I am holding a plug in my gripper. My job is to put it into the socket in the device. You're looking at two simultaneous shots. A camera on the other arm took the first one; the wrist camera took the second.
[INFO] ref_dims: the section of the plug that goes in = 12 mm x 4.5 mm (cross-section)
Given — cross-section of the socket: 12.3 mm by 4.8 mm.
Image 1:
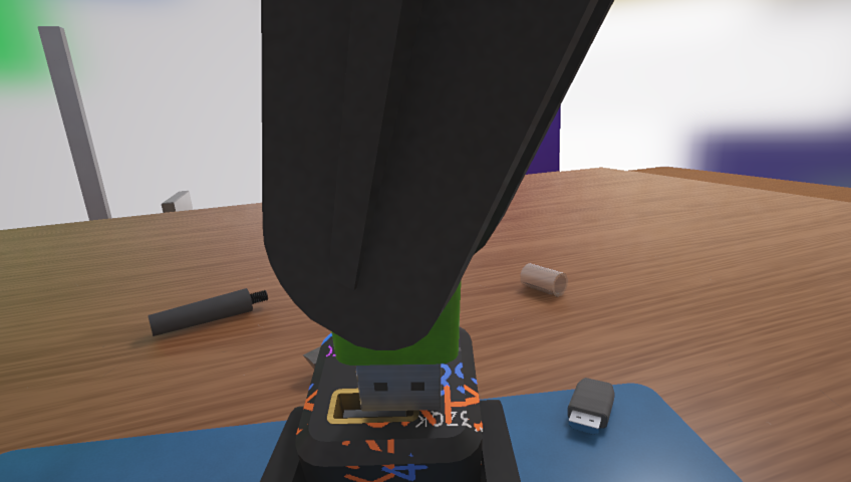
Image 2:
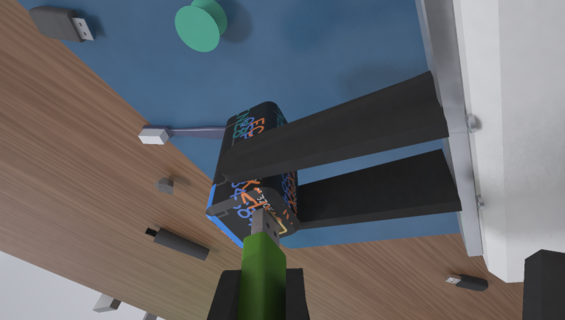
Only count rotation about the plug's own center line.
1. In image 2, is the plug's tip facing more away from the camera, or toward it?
Away
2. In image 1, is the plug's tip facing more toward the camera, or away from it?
Away
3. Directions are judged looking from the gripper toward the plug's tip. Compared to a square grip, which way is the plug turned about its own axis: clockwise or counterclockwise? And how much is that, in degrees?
Counterclockwise, 25 deg
